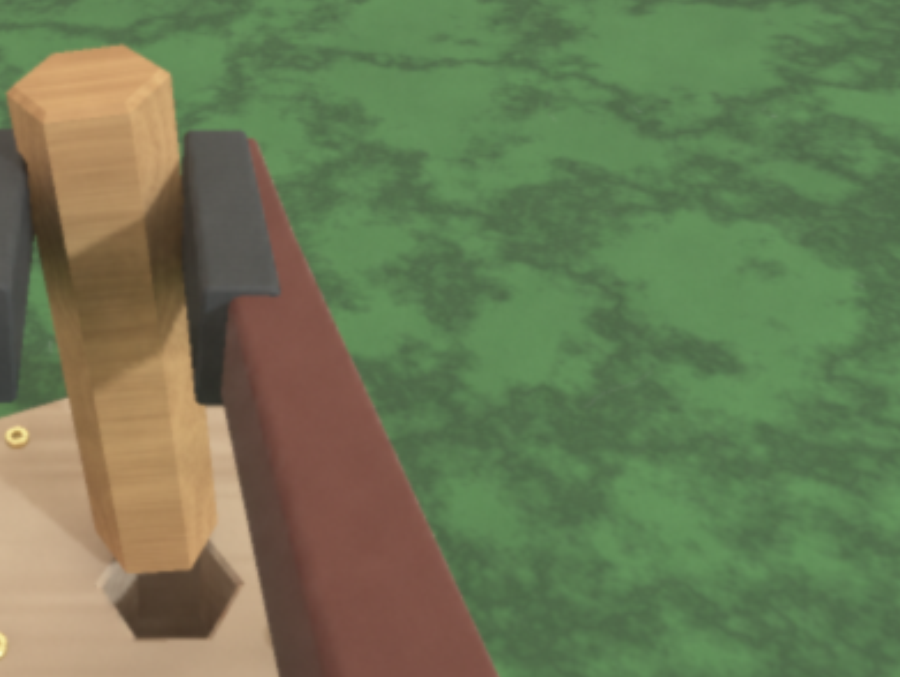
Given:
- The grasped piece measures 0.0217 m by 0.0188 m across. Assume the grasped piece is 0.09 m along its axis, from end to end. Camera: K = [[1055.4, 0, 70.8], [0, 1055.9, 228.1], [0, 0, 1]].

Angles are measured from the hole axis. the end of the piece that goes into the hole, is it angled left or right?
right
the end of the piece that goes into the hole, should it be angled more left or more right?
left
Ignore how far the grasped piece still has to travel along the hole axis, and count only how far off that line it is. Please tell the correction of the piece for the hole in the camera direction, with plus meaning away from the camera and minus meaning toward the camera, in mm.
-9.3 mm
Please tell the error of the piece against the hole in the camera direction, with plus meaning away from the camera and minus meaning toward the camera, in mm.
+9.3 mm
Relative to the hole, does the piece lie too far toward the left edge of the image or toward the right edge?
It lies too far toward the left edge.
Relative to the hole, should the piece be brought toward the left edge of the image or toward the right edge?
It should be brought toward the right edge.
